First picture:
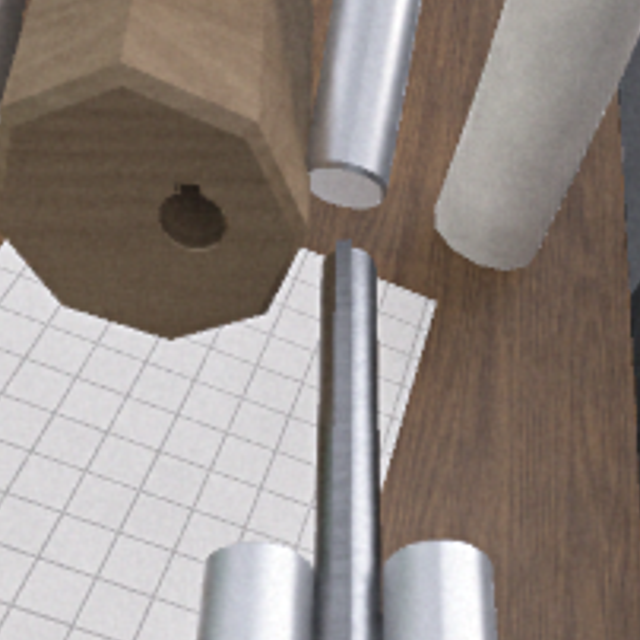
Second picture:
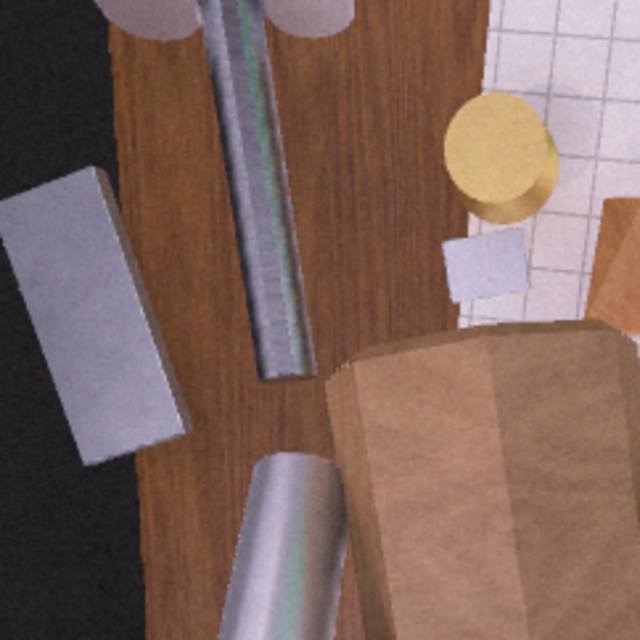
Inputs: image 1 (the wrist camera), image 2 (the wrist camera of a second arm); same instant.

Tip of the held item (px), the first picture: (348, 270)
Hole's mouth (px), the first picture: (192, 223)
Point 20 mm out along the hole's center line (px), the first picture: (179, 338)
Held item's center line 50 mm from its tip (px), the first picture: (347, 590)
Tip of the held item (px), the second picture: (288, 379)
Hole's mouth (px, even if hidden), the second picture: (436, 354)
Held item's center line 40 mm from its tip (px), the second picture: (240, 70)
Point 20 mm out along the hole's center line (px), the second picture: (413, 195)
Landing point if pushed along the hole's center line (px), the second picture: (288, 380)
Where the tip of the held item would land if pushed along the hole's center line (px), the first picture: (348, 269)

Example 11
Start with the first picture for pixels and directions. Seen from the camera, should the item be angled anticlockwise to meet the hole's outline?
No

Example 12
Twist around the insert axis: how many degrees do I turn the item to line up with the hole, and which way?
11°, clockwise

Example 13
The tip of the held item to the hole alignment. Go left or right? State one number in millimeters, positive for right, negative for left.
-21

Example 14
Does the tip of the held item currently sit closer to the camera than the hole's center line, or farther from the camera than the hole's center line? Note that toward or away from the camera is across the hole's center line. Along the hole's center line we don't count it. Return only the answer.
Farther

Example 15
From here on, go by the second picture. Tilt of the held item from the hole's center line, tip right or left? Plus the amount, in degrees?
Left, 1°

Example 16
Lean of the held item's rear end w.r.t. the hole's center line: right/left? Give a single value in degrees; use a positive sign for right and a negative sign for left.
1
